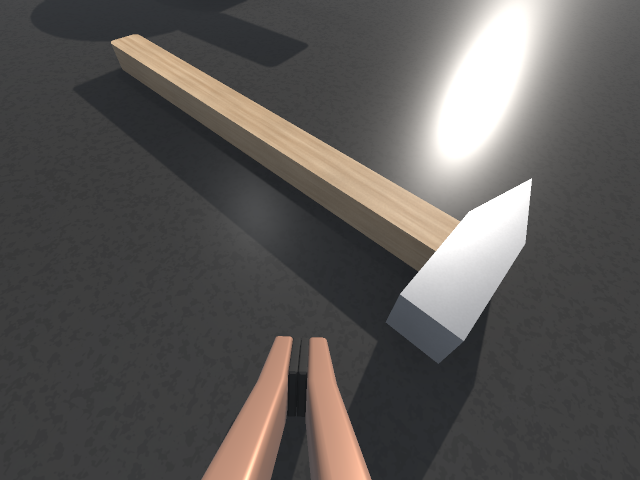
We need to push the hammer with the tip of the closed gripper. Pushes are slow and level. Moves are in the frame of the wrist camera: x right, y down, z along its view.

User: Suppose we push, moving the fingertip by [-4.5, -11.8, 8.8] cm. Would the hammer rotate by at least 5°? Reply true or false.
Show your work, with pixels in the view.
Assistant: The push goes from [300, 356] to [234, 106].
In the view, it goes mostly up.
The center of mass is at [419, 235]. Projected to the push's height, it's at [416, 241].
The push's line passes left of the center of mass.
Pushing up, left of the center of mass, turns it clockwise.
Answer: true

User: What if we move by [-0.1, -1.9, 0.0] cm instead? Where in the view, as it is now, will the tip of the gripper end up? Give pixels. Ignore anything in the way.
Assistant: [298, 297]

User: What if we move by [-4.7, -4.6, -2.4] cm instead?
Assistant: [108, 208]

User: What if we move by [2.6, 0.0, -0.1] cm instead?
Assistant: [380, 357]

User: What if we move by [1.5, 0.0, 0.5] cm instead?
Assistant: [344, 352]
